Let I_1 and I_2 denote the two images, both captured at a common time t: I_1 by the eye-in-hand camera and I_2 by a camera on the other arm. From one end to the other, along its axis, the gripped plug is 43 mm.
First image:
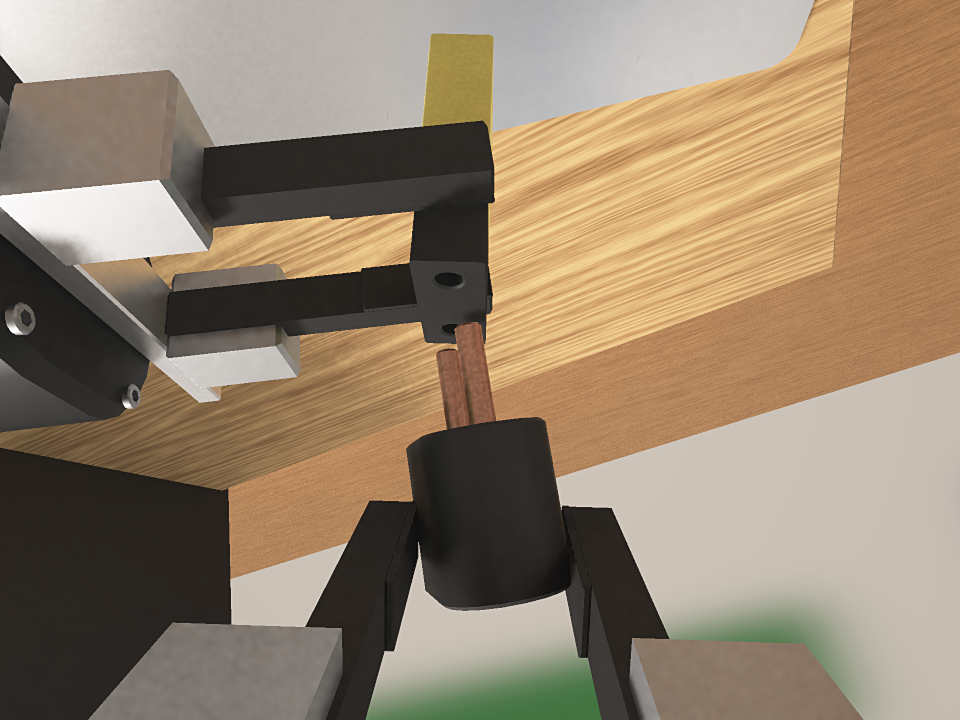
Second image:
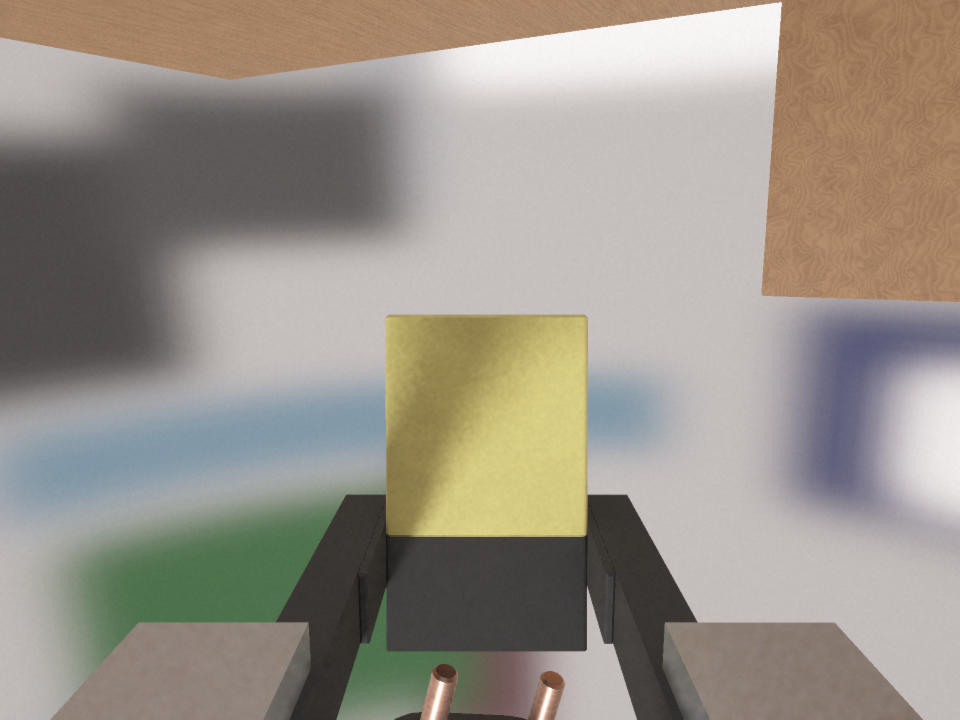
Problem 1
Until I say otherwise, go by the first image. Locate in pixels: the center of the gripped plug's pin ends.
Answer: (456, 338)
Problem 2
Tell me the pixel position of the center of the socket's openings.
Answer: (451, 307)
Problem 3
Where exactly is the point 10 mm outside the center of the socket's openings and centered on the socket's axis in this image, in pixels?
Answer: (448, 357)
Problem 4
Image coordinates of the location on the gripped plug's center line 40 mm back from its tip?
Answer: (492, 571)
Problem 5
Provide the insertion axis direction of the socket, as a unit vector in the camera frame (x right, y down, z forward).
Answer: [0.03, -0.91, 0.41]
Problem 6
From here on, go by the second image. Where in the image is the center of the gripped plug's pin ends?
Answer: (500, 674)
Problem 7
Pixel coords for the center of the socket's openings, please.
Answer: (486, 633)
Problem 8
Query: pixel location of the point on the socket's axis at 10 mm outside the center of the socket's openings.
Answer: (486, 693)
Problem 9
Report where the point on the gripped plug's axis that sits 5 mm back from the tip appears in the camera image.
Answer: (493, 699)
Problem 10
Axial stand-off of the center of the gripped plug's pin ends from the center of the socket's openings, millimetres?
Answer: 7.5 mm
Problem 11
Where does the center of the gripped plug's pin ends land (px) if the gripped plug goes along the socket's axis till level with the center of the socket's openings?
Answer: (500, 630)
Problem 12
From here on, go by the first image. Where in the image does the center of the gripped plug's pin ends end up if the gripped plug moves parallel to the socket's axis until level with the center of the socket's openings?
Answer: (458, 301)
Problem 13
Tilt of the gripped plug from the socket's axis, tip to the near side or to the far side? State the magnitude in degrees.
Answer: Near side, 13°
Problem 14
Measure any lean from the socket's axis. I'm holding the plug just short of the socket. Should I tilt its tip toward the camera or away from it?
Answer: Away from the camera.
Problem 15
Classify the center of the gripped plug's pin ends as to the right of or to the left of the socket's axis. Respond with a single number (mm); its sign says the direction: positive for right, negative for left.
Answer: 1.1
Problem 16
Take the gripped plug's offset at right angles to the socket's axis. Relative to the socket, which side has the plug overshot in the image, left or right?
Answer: Right
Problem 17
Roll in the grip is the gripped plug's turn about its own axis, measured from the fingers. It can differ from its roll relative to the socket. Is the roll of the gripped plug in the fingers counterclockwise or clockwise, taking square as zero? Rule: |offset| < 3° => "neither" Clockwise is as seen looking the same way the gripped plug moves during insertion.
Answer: Clockwise
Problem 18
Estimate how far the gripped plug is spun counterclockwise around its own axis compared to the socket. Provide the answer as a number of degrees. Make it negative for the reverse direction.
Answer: -13
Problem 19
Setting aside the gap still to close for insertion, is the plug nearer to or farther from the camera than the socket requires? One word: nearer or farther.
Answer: nearer
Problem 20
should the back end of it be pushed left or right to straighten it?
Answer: left
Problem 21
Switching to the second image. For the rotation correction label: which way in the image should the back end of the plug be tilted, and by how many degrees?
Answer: Right, 14°
